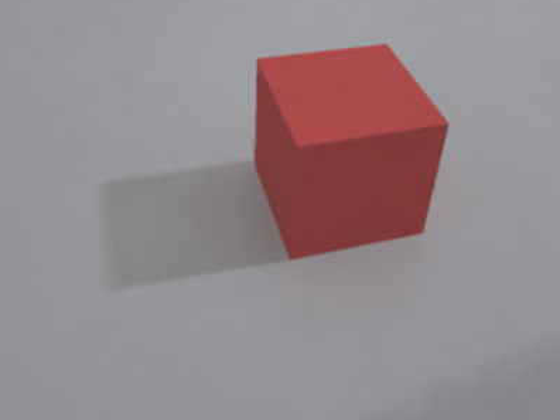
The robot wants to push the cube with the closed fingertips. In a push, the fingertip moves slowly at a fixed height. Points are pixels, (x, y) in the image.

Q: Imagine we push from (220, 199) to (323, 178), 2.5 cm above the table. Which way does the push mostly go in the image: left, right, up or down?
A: right

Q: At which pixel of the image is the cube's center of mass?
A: (340, 146)

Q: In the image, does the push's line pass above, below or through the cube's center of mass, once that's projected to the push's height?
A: Below it

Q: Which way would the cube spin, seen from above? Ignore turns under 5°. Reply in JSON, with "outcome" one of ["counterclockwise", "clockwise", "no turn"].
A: {"outcome": "counterclockwise"}
